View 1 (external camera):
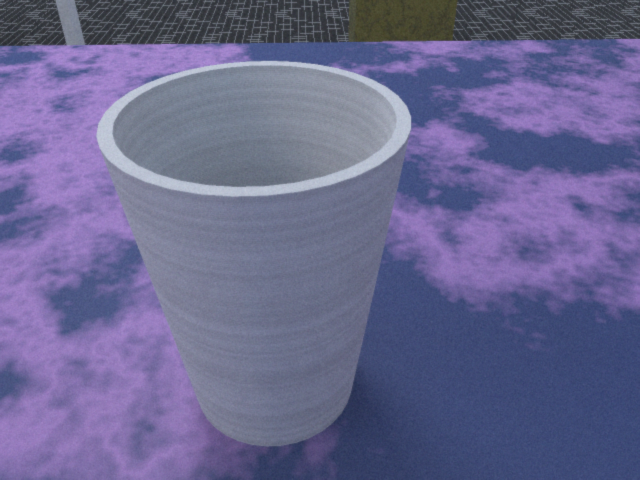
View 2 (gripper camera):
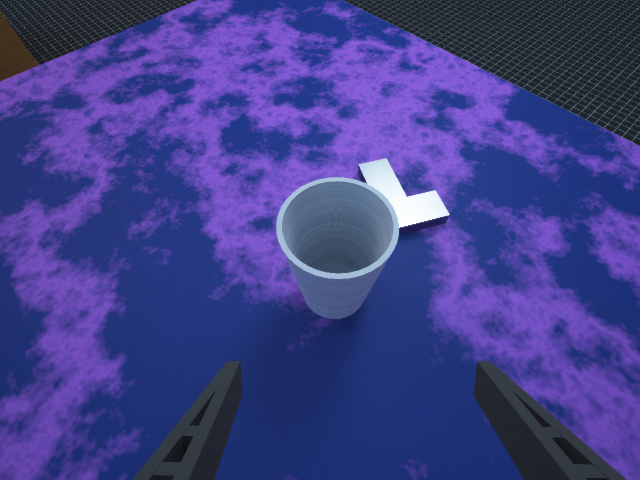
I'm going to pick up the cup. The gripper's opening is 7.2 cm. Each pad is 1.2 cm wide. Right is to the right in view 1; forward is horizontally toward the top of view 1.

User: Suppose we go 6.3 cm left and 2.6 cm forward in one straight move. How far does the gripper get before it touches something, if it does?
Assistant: All the way
